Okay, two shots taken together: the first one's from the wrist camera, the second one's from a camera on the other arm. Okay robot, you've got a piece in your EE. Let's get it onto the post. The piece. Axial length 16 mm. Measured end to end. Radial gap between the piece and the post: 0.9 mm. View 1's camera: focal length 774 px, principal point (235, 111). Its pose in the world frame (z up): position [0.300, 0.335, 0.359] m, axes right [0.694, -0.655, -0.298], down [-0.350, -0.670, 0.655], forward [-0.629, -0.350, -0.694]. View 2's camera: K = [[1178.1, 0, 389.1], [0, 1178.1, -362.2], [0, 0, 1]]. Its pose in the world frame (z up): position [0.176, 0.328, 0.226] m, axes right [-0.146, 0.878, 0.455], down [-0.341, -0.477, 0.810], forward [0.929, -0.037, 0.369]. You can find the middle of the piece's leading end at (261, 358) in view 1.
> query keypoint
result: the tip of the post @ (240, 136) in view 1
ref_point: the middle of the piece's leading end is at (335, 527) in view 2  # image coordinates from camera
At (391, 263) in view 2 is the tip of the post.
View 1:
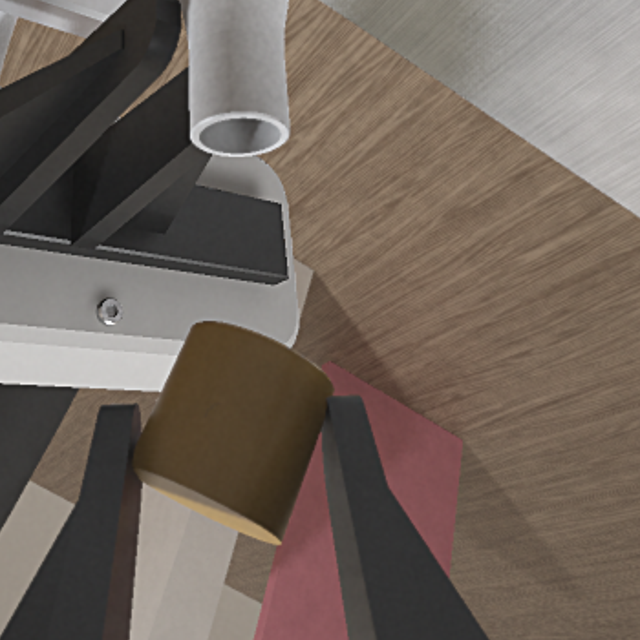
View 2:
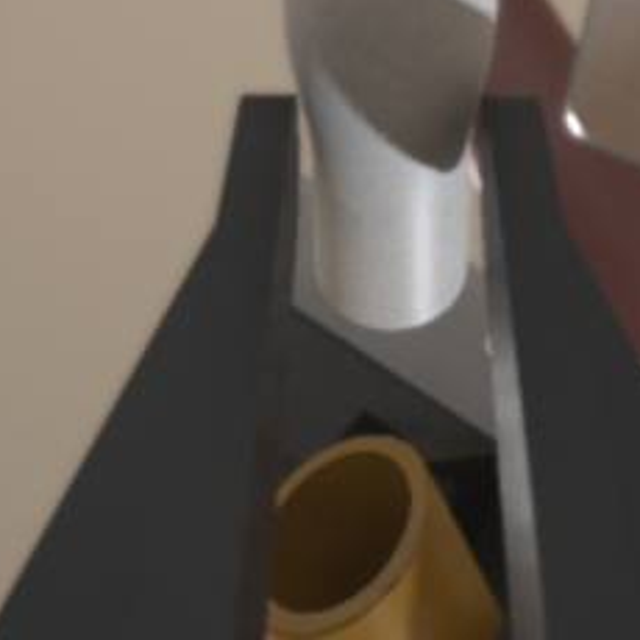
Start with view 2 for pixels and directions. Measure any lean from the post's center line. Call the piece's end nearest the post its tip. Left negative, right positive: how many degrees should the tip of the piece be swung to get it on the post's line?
23°

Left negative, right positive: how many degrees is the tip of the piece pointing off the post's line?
-23°

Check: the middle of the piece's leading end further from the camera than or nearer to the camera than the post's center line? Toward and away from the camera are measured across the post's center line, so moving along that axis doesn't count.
nearer

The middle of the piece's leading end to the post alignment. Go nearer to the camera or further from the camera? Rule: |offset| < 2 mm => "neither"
further

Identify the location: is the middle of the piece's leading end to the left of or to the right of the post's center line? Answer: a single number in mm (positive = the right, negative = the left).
-4.8

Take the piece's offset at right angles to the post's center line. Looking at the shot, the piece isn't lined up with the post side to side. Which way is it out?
Left

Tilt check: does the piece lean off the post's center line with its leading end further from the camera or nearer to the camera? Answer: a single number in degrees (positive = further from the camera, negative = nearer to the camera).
12

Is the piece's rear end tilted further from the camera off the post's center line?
no
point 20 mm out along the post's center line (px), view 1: (247, 309)
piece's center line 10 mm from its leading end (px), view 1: (224, 449)
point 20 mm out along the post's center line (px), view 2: (392, 444)
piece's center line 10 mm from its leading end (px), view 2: (386, 622)
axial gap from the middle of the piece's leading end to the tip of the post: 23.9 mm
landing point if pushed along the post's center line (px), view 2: (328, 310)
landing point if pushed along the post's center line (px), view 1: (251, 157)

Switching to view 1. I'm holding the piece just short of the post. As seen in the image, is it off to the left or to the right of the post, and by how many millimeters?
To the right, 1.2 mm

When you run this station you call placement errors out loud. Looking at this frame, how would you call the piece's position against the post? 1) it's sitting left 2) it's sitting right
2
